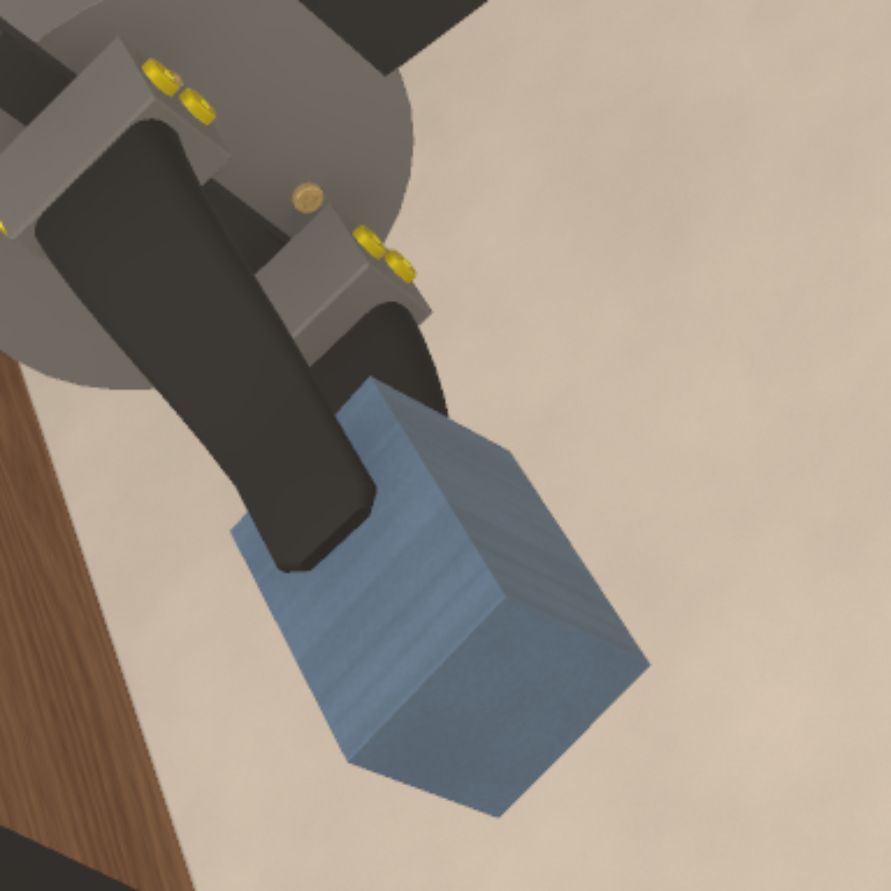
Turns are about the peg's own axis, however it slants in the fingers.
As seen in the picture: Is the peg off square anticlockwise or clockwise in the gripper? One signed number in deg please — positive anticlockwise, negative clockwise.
6
